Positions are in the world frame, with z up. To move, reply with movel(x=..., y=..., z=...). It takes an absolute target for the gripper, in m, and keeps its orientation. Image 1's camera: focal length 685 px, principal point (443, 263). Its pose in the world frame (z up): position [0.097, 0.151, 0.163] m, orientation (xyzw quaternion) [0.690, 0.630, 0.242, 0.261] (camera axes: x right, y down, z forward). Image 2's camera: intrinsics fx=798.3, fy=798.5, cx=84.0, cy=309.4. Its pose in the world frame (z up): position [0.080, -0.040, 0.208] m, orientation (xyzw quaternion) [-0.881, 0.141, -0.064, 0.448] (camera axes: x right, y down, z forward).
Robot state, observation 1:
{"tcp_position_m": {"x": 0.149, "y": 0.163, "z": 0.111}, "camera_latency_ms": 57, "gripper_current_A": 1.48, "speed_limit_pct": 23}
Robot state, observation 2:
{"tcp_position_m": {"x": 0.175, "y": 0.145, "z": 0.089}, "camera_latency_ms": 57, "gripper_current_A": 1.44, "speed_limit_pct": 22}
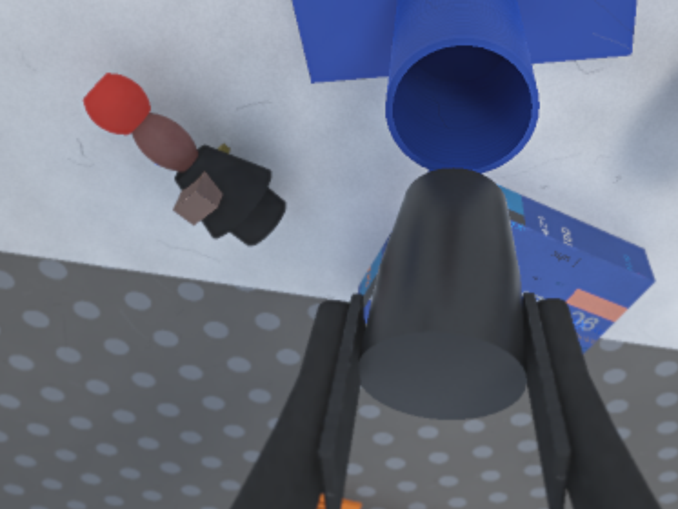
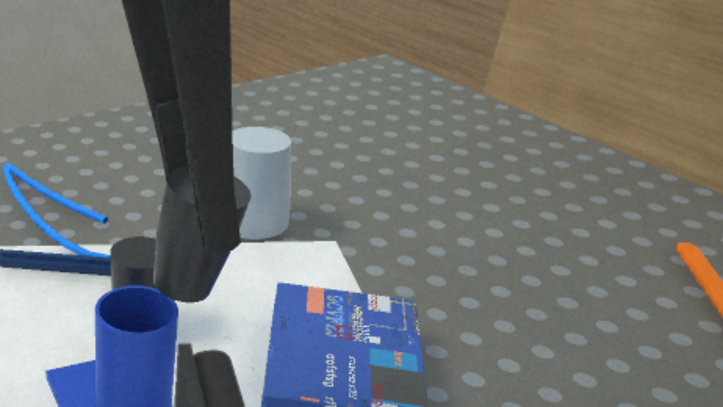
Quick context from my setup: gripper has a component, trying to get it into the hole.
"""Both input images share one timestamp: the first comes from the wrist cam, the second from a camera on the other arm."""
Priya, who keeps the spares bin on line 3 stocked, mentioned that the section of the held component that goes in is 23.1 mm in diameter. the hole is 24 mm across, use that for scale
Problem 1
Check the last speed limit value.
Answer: 22%
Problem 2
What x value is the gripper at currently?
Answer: 0.175 m
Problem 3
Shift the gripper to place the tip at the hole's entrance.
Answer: movel(x=0.161, y=0.147, z=0.081)
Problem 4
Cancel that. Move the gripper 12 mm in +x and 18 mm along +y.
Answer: movel(x=0.187, y=0.163, z=0.089)
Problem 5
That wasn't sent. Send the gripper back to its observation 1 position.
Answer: movel(x=0.149, y=0.163, z=0.111)
